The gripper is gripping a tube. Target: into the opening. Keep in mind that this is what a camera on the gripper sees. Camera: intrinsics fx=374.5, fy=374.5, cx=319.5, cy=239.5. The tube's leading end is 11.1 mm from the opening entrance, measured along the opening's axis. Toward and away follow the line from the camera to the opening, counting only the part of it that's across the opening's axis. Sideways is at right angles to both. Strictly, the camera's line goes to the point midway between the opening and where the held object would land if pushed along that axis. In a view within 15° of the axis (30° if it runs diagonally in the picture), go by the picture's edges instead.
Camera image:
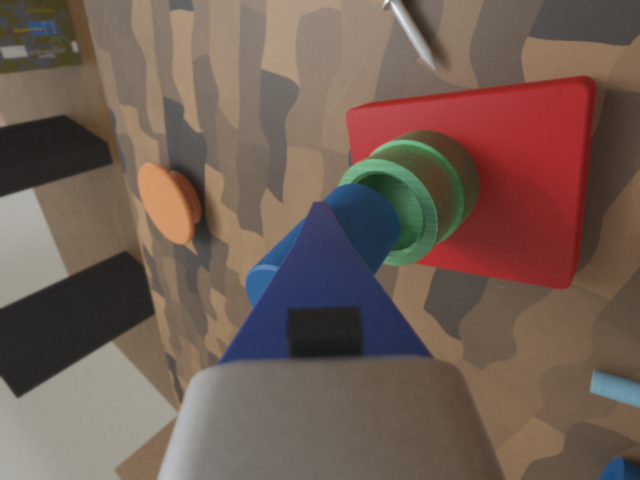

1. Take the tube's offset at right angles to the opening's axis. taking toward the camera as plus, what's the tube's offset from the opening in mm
-3.0 mm
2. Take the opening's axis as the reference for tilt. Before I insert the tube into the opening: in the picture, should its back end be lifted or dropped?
Lifted
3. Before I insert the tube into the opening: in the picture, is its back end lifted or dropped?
Dropped
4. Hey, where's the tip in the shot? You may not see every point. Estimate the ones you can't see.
(360, 220)
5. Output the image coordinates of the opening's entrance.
(381, 215)
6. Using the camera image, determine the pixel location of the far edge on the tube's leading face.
(337, 238)
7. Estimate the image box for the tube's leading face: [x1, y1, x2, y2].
[324, 183, 399, 254]
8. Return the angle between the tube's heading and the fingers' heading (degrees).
32
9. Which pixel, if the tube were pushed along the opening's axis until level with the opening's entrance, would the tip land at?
(373, 211)
